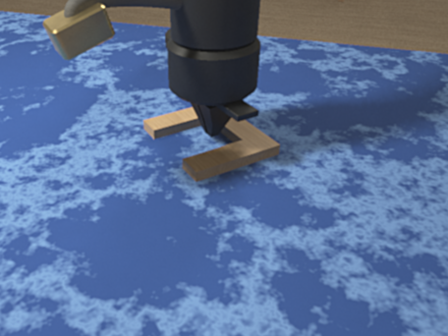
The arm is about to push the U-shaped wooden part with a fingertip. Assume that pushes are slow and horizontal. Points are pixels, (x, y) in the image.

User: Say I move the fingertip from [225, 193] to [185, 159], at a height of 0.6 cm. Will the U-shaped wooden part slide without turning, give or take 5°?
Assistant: No
